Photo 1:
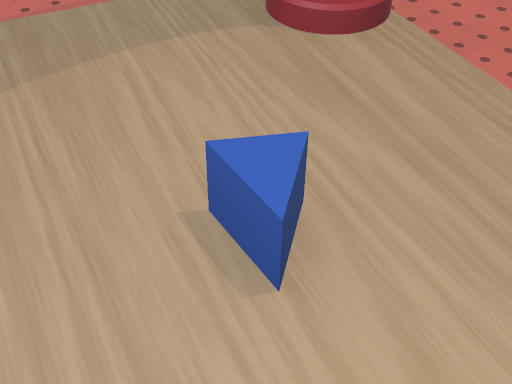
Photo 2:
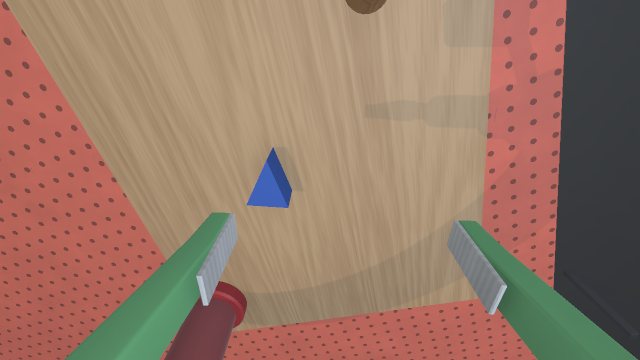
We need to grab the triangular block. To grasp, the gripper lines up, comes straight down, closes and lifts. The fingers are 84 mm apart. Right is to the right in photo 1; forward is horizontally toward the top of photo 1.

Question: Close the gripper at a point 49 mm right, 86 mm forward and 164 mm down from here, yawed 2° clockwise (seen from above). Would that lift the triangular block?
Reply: Yes
